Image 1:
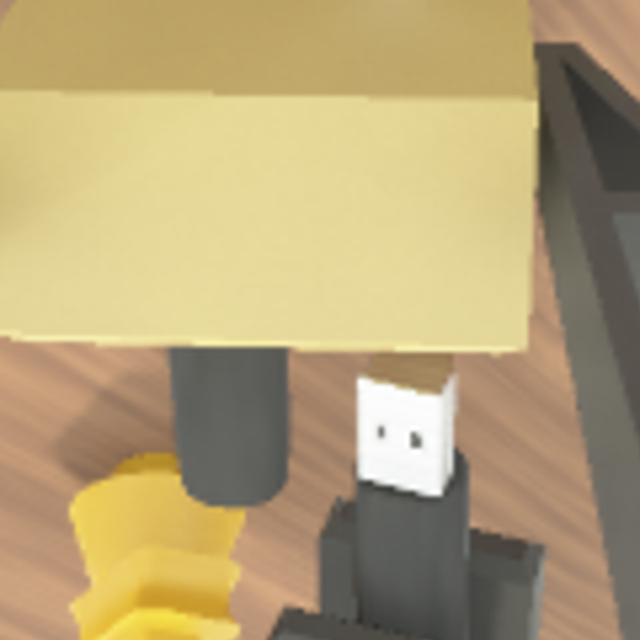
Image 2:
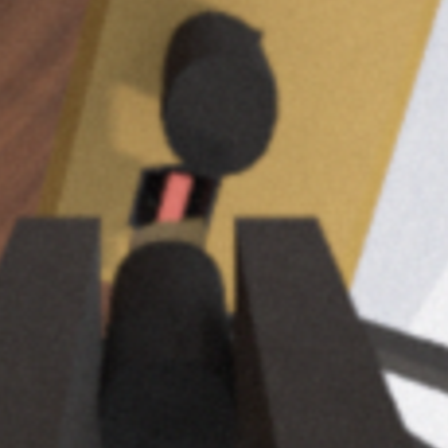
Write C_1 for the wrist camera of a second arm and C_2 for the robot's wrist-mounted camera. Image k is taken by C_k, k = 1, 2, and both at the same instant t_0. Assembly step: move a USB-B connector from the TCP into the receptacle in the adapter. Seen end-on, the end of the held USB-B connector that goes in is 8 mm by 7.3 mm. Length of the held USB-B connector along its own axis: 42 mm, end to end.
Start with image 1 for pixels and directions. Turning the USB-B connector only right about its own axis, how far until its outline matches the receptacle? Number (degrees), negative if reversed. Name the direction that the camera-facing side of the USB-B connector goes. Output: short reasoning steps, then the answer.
Across its tip, its midline runs from (372, 354) to (453, 373)
Matched to the receptacle, that would run from (369, 362) to (455, 365)
So it's rolled about 18° left
Answer: 18
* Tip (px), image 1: (412, 363)
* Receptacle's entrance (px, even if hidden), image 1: (396, 218)
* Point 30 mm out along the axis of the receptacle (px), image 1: (397, 480)
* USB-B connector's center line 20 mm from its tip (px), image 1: (411, 528)
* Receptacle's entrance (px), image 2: (173, 205)
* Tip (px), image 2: (169, 259)
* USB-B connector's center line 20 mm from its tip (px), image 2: (168, 326)
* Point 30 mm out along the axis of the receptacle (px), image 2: (173, 289)
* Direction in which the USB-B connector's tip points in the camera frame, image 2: [0.00, -0.28, 0.96]
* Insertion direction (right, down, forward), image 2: [0.00, -0.28, 0.96]
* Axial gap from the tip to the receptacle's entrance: 16.0 mm
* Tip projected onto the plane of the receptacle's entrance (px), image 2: (169, 218)
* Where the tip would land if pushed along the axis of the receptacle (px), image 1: (413, 218)
